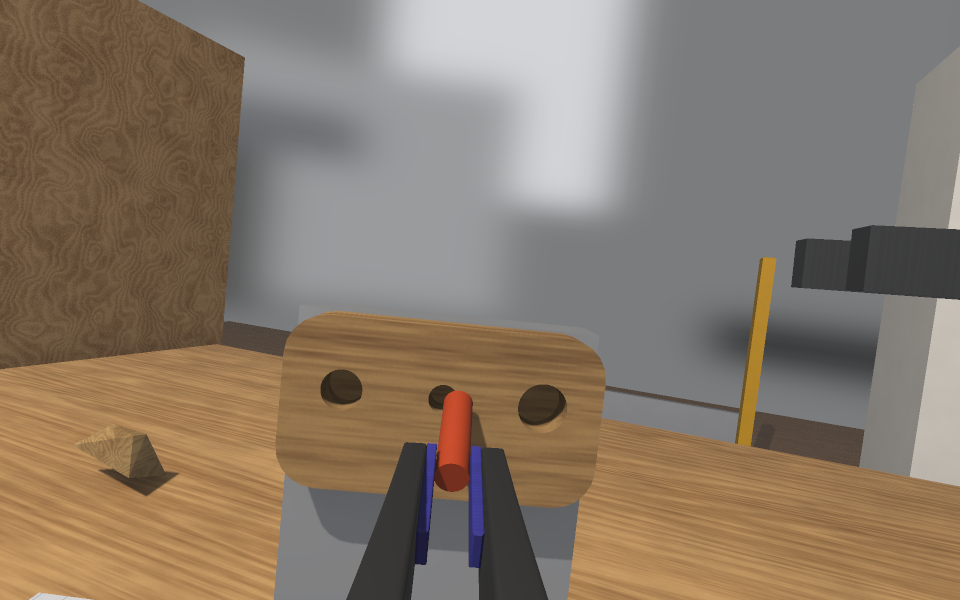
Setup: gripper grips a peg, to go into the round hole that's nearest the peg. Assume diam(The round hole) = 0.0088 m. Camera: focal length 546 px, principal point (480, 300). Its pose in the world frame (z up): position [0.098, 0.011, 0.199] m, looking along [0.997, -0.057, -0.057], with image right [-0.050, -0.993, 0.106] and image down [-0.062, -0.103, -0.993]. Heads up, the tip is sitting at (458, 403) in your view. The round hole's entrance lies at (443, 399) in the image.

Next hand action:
Tilt the peg's tail end 4° to the right and 19° toward the top of the picture, pivoting on its tip. Move the peg 4.5 mm to the left. Then guide it straight in.
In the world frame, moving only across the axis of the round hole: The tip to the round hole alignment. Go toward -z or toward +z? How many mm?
0.1 mm -z
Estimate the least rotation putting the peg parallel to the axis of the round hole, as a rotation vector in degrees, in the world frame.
[0, 19, 2]
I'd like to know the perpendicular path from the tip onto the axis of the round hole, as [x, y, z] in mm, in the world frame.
[0.0, 4.6, -0.1]
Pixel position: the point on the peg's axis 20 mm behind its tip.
(454, 446)
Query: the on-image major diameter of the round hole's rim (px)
30
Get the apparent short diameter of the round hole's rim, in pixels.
29
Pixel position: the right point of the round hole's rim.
(457, 399)
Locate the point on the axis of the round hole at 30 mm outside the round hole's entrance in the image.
(441, 429)
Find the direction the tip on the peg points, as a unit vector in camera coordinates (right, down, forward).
[0.01, -0.39, 0.92]
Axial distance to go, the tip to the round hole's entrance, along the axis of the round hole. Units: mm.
Can't tell exactly from nearly end-on: about 0 to 7 mm. A side view would settle it.
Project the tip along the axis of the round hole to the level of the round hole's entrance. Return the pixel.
(458, 400)
